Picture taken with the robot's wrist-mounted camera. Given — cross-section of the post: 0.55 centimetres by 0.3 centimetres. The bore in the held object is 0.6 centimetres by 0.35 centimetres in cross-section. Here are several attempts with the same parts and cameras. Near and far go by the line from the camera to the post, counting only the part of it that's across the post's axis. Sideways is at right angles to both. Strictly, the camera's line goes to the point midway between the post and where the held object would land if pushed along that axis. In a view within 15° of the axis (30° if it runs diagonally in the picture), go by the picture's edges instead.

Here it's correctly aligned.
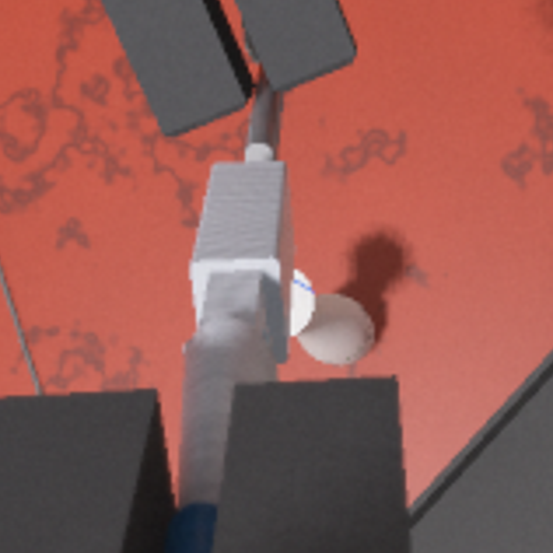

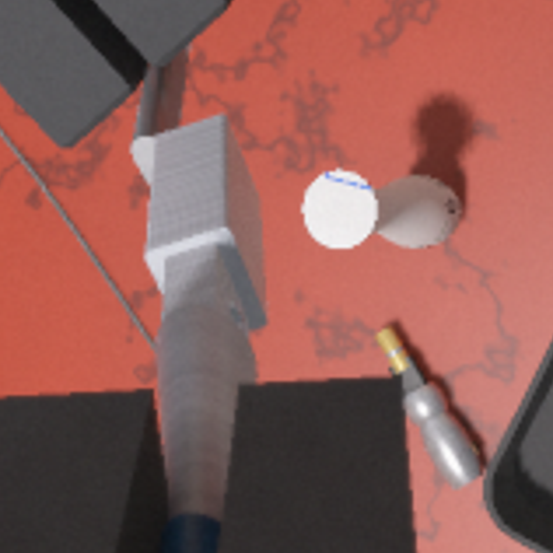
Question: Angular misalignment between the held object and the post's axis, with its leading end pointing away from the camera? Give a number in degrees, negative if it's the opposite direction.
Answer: +1

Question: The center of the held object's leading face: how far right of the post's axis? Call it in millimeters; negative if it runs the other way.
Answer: +5.3

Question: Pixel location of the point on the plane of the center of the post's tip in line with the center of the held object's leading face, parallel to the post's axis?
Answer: (209, 160)

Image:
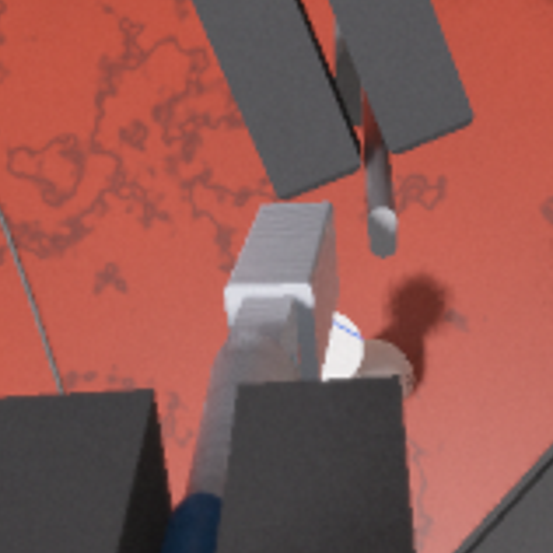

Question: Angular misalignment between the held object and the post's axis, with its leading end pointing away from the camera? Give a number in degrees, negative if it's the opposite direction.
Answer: +3

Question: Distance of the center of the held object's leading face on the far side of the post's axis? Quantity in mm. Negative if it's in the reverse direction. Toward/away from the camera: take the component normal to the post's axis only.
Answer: -0.1

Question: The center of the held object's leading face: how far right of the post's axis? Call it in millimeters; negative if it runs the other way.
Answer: -8.4

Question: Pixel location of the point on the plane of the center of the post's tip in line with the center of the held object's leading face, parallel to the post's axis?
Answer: (301, 232)

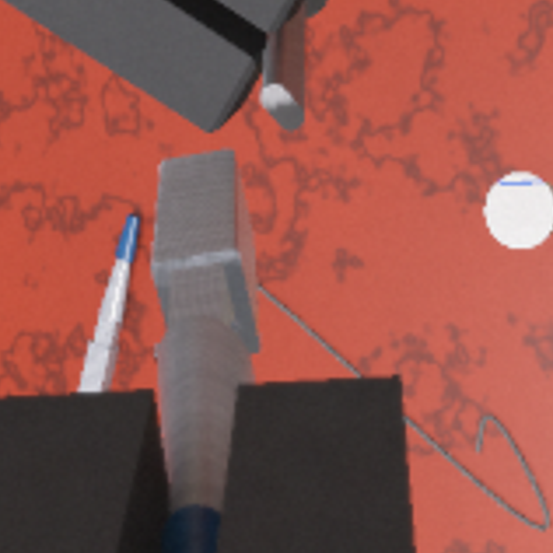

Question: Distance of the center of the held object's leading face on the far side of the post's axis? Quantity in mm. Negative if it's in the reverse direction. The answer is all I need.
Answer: +5.2

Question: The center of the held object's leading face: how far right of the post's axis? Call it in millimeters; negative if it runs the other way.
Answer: -6.4

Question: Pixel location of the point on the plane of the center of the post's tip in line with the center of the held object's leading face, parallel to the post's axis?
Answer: (217, 145)

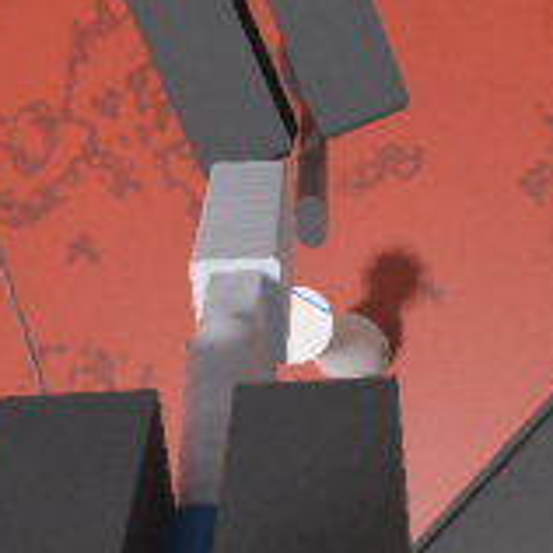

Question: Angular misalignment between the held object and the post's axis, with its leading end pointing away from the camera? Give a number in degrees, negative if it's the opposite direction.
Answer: 0

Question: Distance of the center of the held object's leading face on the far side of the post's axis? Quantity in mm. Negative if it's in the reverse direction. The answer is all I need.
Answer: -1.2

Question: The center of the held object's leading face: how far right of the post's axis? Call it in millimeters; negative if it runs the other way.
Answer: -5.6

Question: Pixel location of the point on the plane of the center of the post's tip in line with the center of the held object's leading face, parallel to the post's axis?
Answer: (255, 204)

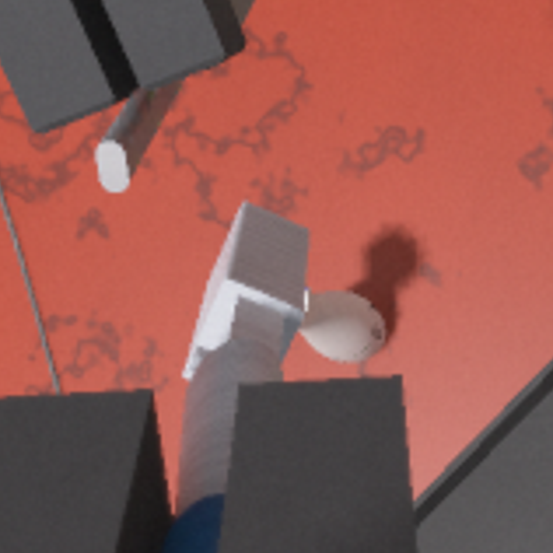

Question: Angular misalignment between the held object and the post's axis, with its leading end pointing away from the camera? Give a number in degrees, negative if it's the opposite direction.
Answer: +7

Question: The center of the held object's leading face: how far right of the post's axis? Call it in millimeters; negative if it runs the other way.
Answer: +16.9

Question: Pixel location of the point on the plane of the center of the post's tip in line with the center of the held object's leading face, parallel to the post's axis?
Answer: (269, 219)

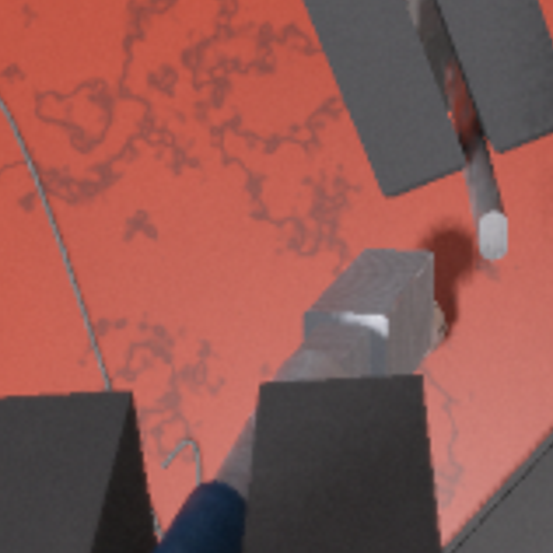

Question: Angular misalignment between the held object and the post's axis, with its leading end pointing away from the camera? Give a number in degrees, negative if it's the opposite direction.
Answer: +13

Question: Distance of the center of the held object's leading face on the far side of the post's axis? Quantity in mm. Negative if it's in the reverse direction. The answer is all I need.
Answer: +0.9

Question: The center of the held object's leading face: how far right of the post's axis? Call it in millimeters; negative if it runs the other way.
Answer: -10.7

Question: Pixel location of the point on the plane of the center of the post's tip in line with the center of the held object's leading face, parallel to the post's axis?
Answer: (395, 260)

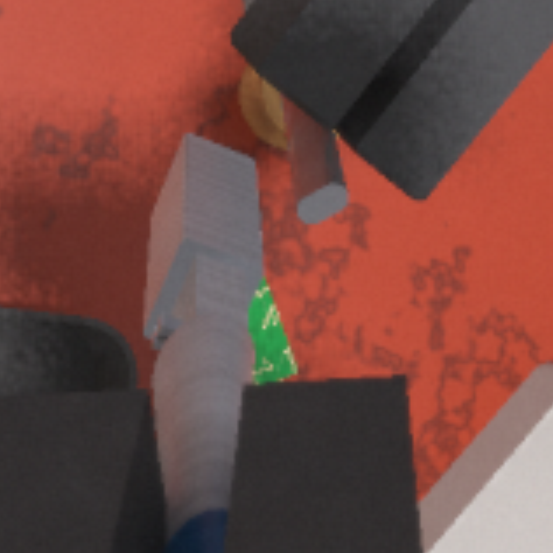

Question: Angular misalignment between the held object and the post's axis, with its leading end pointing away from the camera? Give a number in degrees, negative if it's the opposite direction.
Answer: 0

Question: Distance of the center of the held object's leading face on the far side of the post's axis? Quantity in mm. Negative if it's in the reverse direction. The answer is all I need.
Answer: -2.5

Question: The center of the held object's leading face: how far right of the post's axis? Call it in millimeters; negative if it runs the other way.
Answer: -11.5

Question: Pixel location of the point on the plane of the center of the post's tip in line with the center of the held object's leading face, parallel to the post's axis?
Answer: (203, 188)
